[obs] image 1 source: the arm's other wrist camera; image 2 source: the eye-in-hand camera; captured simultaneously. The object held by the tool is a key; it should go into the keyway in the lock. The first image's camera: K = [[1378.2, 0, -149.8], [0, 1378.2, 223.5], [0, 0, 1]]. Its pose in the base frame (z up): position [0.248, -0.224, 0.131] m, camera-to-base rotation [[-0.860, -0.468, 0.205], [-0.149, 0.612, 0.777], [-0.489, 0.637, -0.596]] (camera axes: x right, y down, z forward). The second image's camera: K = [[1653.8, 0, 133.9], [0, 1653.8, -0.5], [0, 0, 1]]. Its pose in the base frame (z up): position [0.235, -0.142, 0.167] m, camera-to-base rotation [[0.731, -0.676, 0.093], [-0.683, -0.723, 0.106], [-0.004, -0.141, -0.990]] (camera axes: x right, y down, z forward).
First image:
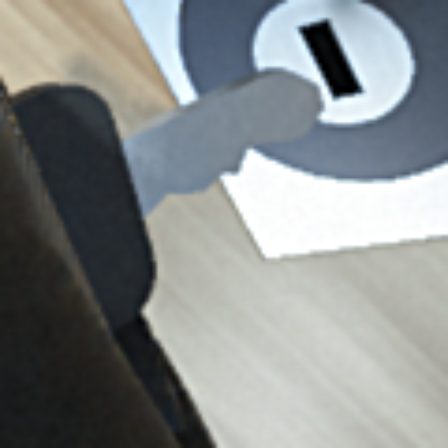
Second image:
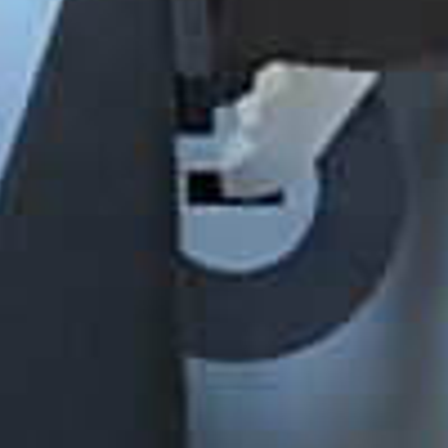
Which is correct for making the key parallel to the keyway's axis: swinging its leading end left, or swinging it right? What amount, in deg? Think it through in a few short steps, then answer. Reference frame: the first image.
Leading end at (313, 96)
20 mm back along its center line: (124, 184)
If it were straight, that would be at (238, 246)
The difference has a component of 131.6 px left
At about 12.79 px/mm, that's 131.6 / 12.79 = 10.3 mm
Its back end leans asin(10.3 / 20) = 31° that way, so its leading end points right
Answer: 31 degrees left

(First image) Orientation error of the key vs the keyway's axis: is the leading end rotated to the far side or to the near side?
Near side

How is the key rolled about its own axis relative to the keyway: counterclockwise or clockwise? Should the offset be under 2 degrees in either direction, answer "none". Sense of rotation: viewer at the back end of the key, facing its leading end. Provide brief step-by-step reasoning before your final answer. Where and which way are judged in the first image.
Across its leading end, its midline runs from (309, 84) to (316, 109)
Matched to the keyway, that would run from (309, 84) to (316, 109)
So it's rolled about 0°
Answer: none

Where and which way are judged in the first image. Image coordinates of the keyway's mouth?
(331, 60)

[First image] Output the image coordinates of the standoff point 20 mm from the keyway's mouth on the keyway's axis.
(260, 201)

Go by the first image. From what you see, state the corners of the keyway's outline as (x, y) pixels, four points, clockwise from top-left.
(296, 26), (329, 17), (366, 93), (333, 100)

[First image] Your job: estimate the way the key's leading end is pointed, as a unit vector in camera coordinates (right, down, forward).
[0.87, -0.39, 0.30]

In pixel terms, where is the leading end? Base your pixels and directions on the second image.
(237, 184)

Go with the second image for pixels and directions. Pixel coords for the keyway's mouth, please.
(235, 187)

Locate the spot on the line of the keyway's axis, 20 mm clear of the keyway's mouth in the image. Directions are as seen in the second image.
(250, 179)

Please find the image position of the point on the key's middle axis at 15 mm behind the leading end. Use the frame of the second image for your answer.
(303, 85)

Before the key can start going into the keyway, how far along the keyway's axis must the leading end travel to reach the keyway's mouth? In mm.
5.3 mm

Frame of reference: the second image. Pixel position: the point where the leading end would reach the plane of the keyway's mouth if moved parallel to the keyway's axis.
(233, 186)

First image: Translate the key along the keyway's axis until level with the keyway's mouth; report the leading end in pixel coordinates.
(330, 61)
